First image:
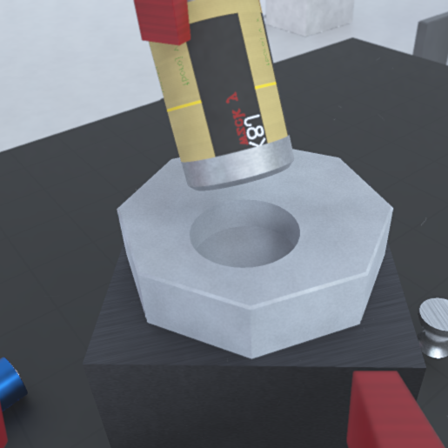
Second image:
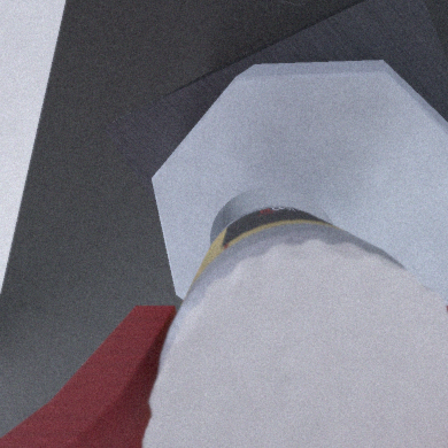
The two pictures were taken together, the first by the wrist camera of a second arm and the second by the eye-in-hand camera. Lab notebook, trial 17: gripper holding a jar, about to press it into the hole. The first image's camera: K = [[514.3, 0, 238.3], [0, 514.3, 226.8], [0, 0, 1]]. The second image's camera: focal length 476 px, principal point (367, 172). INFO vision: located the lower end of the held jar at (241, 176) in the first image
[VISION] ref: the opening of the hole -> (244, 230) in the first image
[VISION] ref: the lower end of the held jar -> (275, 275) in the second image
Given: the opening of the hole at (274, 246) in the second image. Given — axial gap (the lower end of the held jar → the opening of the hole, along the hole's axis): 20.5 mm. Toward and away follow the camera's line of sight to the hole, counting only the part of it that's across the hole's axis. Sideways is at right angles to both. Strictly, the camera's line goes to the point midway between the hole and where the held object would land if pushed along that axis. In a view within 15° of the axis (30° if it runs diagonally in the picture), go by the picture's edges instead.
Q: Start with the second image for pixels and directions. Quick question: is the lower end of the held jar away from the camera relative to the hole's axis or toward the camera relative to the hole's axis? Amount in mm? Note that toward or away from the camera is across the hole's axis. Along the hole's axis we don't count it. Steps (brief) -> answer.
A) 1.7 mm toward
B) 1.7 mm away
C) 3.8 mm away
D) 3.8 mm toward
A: The second image: leading end at (275, 275), hole at (274, 246)
The first image: leading end at (241, 176), hole at (244, 230)
Let g be the gap along the axis, d the offset away from the second image's camera, and s the offset to the right in the second image
s ≈ 3.0 mm
In the second image it looks 7.4 mm out along the axis: 0.52 g + 0.85 d - 0.02 s = 7.4
In the first image it looks 19.2 mm out along the axis: 0.79 g - 0.45 d + 0.42 s = 19.2
Solving: g = 20.5 mm, d = -3.8 mm
Final answer: D
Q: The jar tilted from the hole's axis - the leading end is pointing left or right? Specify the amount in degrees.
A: Left, 7 degrees
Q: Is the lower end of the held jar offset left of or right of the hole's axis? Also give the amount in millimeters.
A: Right, 3.0 mm
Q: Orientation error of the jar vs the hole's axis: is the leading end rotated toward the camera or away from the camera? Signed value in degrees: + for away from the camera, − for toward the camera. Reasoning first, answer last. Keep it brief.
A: Leading end at (275, 275)
50 mm back along its center line: (295, 331)
If it were straight, that would be at (225, 433)
The difference has a component of 94.3 px toward the camera
At about 4.4 px/mm, that's 94.3 / 4.4 = 21.4 mm
Its rear end leans asin(21.4 / 50) = 25° that way, so its leading end points away from the camera
Final answer: 25
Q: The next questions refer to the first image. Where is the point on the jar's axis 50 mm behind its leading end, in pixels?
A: (206, 31)
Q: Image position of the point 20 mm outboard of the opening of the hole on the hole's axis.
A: (243, 185)
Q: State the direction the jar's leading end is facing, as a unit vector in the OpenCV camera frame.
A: [0.24, 0.94, 0.23]
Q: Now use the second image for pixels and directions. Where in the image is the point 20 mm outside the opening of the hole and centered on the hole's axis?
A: (261, 282)
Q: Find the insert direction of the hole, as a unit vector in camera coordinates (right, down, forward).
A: [0.00, -0.36, 0.93]
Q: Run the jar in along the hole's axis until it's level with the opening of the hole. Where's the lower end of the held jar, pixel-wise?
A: (287, 239)
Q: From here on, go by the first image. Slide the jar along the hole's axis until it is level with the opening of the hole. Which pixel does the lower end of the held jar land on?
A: (243, 222)
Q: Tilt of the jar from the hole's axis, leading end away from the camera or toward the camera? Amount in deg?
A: Toward, 24 degrees
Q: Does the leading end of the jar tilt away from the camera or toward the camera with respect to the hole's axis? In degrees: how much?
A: Toward, 24 degrees
